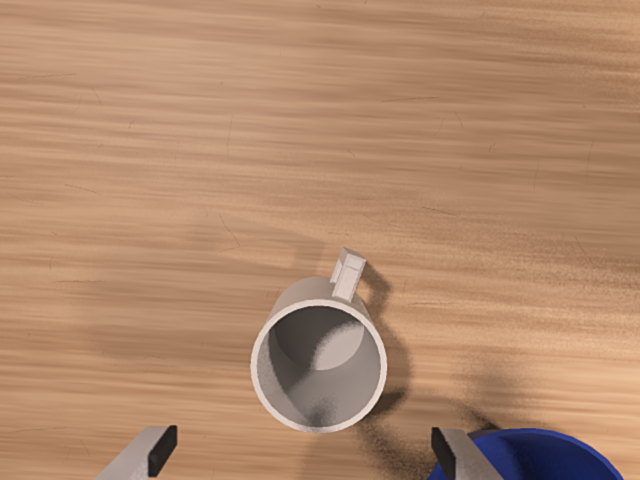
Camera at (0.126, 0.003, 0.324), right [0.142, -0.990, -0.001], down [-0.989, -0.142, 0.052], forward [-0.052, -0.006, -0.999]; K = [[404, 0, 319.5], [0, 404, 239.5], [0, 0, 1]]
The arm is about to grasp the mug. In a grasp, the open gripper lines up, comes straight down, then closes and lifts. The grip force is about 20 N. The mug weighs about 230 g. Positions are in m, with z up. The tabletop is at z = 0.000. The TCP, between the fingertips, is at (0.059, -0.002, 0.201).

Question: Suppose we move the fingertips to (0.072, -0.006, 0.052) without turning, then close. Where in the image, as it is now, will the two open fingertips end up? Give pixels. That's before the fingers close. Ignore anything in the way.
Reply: (264, 299) and (380, 300)

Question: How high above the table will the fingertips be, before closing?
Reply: 0.052 m

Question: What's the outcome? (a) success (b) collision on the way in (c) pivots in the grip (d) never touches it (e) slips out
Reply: a

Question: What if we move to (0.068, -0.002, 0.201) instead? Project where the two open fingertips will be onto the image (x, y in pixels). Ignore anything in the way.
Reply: (182, 403) and (435, 405)
